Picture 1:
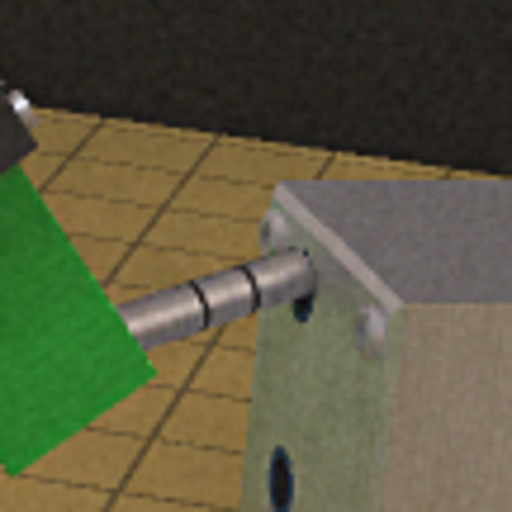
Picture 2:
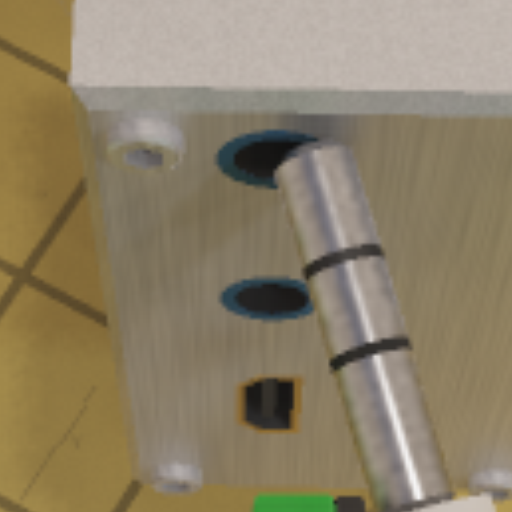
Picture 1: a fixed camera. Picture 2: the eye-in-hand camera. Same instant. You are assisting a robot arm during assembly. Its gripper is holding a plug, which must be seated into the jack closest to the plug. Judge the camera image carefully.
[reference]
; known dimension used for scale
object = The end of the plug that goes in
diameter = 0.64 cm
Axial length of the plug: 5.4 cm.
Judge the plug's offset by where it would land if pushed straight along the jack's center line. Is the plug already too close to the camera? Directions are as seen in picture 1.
Yes
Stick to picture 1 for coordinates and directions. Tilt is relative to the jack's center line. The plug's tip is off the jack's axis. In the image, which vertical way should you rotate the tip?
Down
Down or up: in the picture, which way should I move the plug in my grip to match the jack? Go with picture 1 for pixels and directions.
down
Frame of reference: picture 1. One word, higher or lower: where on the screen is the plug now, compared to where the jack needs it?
higher
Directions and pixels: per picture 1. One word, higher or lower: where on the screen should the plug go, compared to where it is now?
lower
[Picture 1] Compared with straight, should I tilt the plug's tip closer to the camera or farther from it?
Closer to the camera.
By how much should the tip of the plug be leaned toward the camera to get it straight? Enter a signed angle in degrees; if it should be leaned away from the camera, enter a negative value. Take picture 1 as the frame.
13°
